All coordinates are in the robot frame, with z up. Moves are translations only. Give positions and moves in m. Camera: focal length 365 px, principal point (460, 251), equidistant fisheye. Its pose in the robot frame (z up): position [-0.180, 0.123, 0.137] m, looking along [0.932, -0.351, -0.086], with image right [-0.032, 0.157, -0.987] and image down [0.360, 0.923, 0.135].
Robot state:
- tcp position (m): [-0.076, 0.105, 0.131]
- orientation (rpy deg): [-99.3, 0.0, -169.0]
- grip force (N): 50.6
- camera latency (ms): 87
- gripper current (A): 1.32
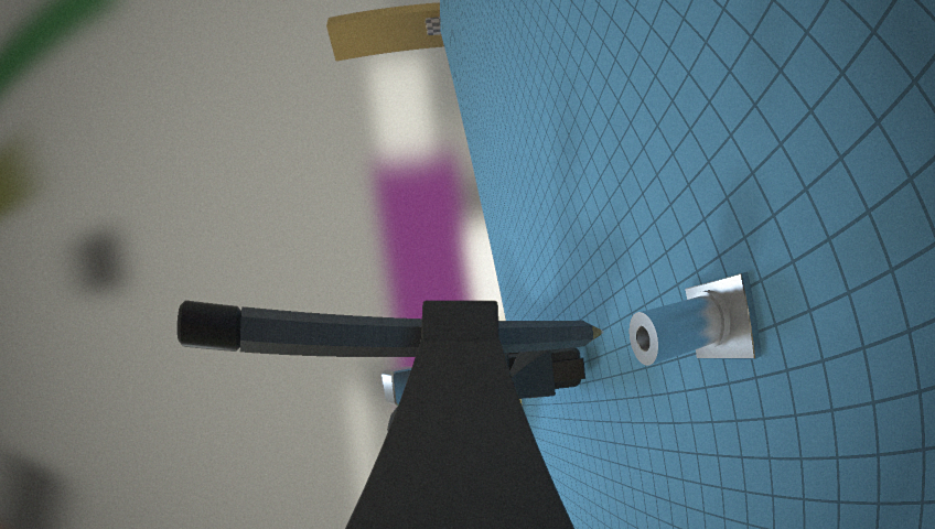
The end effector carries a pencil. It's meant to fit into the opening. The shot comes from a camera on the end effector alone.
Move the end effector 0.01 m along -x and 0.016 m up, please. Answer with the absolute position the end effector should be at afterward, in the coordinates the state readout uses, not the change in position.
[-0.086, 0.105, 0.147]
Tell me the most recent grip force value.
50.6 N
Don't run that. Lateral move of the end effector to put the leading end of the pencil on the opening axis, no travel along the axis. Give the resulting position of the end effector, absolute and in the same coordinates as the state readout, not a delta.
[-0.069, 0.112, 0.131]
